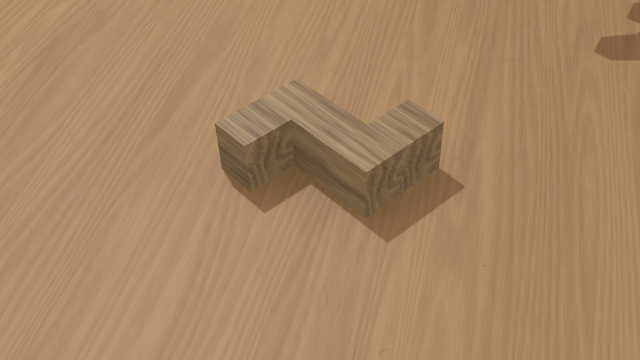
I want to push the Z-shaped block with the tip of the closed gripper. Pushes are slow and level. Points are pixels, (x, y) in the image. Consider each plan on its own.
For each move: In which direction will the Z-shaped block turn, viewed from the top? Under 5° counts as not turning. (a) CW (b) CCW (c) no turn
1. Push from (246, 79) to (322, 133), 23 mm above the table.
c
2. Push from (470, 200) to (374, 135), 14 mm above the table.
b
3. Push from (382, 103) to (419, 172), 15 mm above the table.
a
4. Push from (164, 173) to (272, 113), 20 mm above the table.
a
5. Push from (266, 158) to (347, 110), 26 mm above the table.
a
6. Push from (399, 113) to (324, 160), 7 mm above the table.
c
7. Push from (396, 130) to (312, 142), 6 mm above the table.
b
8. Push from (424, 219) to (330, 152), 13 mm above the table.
c
